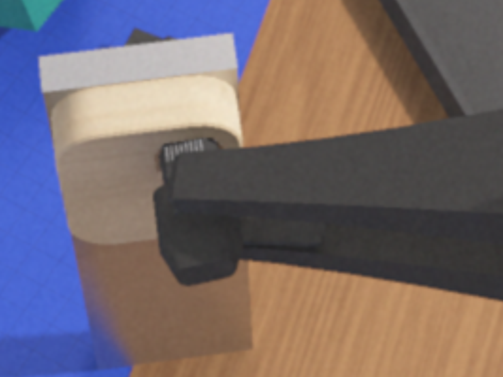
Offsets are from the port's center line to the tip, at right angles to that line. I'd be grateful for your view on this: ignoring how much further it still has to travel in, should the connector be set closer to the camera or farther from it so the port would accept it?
farther
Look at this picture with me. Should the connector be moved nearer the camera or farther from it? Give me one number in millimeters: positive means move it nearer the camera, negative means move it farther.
-3.4 mm
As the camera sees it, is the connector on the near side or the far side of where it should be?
the near side
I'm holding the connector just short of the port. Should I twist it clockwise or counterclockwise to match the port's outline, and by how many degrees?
Clockwise, 12 degrees.
